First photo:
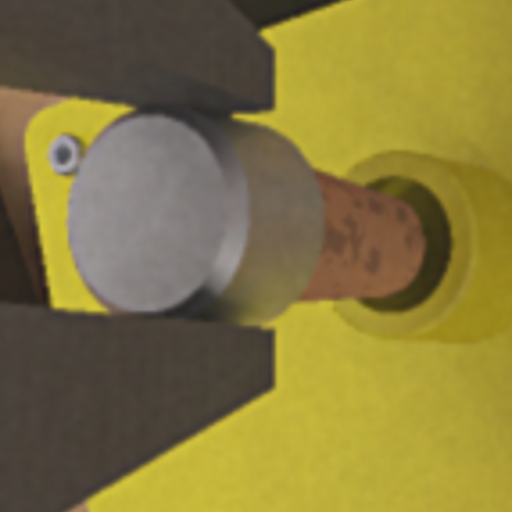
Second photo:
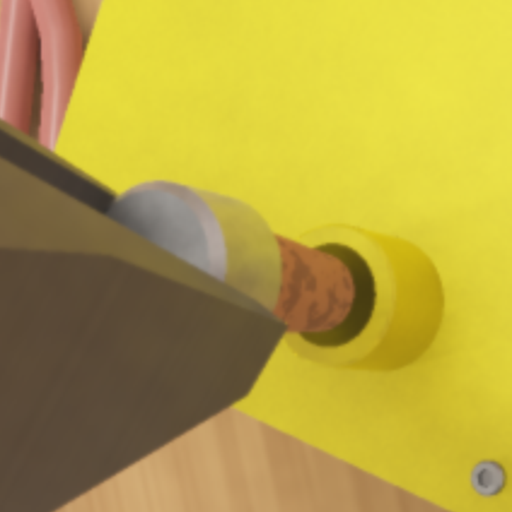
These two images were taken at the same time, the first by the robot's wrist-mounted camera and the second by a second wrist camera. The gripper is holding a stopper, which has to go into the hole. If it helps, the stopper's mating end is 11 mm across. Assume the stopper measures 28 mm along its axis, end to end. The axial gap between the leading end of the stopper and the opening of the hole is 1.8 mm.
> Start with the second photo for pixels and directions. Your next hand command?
It's lined up and straight, so guide it straight in.
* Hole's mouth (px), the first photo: (392, 244)
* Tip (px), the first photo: (380, 245)
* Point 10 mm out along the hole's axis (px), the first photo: (321, 235)
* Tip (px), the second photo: (319, 292)
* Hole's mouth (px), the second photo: (329, 295)
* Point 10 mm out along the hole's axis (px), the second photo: (277, 286)
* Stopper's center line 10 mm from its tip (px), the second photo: (266, 283)
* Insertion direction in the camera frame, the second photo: [0.36, 0.02, 0.93]
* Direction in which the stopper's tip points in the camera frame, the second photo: [0.36, 0.02, 0.93]
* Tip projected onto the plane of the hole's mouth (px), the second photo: (328, 294)
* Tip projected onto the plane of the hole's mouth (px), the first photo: (391, 247)
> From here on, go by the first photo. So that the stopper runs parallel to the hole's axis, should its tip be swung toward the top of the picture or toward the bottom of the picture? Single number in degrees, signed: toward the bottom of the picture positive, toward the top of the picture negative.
0
